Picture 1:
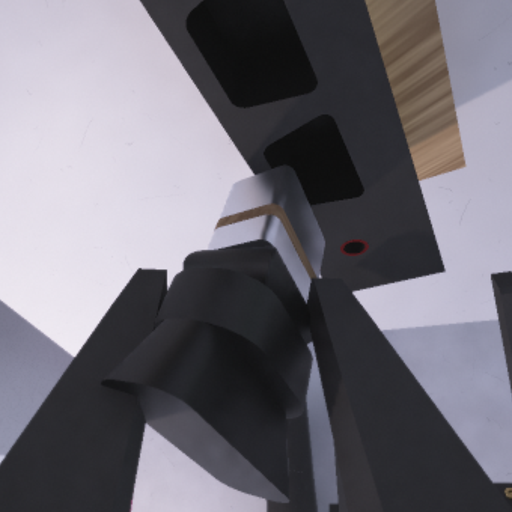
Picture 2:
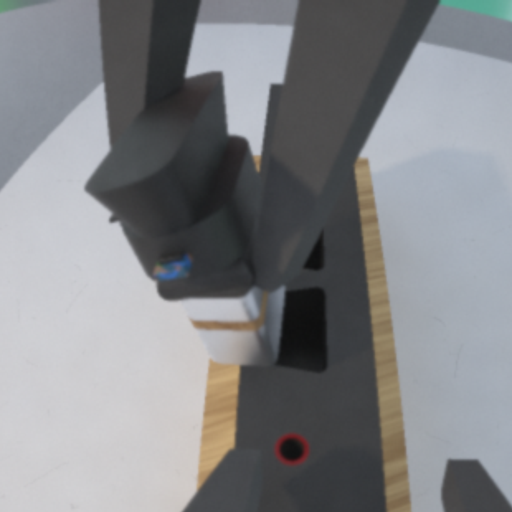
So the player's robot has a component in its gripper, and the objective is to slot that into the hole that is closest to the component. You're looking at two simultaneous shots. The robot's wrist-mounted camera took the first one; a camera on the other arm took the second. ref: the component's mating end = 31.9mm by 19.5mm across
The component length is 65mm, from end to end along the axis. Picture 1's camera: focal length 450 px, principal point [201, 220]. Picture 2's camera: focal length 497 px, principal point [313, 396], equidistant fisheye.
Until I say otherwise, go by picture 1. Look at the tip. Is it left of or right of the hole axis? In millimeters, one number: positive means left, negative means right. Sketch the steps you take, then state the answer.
Tip at [278, 209], hole at [313, 169]
Gap along the axis ≈ 5.8 mm
Pushed straight in, it lands at [277, 194]
Its miss has a component of 38.6 px left
Scale that way ≈ 3.64 px/mm
Offset = 38.6 / 3.64 = 10.6 mm
=> 10.6
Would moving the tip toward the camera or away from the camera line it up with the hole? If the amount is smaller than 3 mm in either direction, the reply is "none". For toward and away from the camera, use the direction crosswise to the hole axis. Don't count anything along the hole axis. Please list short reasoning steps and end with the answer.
Picture 1: tip at [278, 209], hole at [313, 169]
Picture 2: tip at [249, 327], hole at [293, 326]
Let g be the gap along the axis, d the offset away from picture 1's camera, and s the offset to the right in picture 1
s ≈ -10.6 mm
In picture 1 it looks 9.5 mm out along the axis: 0.7 g + 0.72 d + 0.04 s = 9.5
In picture 2 it looks -0.3 mm out along the axis: 0.6 g - 0.76 d - 0.24 s = -0.3
Solving: g = 5.7 mm, d = 8.2 mm
=> Toward
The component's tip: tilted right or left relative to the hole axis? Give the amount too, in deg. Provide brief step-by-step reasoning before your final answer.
Tip at [278, 209]
50 mm back along its center line: [228, 375]
If it were straight, that would be at [290, 386]
The difference has a component of 59.6 px left
At about 4.7 px/mm, that's 59.6 / 4.7 = 12.7 mm
Its tail end leans asin(12.7 / 50) = 15° that way, so its tip points right
=> 15 degrees right
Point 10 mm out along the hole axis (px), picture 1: [317, 195]
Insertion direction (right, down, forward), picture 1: [0.06, -0.76, 0.64]
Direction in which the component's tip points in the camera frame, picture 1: [0.32, -0.73, 0.60]
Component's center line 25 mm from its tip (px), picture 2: [221, 260]
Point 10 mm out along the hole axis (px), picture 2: [293, 305]
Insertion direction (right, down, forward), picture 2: [-0.04, 0.48, 0.87]
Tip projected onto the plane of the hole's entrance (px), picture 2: [250, 339]
